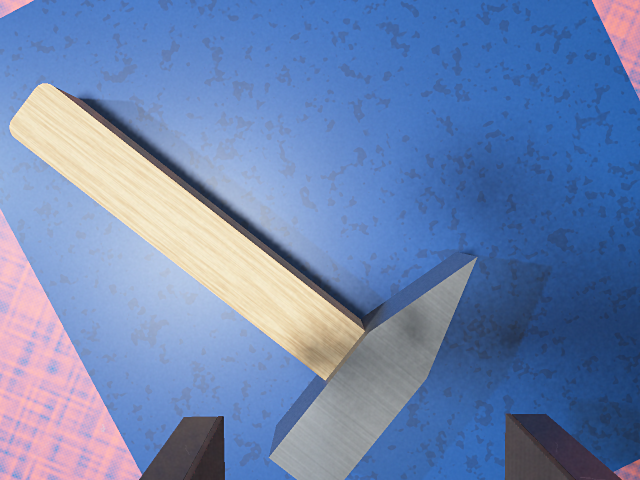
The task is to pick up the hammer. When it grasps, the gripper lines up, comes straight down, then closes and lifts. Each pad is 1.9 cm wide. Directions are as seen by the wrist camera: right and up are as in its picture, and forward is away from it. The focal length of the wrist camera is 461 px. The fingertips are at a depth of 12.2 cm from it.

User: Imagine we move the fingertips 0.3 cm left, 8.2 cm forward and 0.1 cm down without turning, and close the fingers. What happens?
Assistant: A finger hits the hammer on the way in.

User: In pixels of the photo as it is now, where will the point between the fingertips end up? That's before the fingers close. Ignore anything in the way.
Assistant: [338, 368]

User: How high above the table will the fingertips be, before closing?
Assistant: 2.0 cm

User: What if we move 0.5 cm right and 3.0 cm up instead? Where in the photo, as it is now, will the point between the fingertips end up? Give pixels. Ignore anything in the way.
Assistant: [384, 335]

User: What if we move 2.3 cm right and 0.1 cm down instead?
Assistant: [449, 453]

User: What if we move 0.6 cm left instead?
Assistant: [339, 450]

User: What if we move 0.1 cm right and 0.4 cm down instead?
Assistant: [367, 464]

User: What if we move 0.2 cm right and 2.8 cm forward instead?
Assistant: [363, 410]

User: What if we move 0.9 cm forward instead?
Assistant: [361, 436]
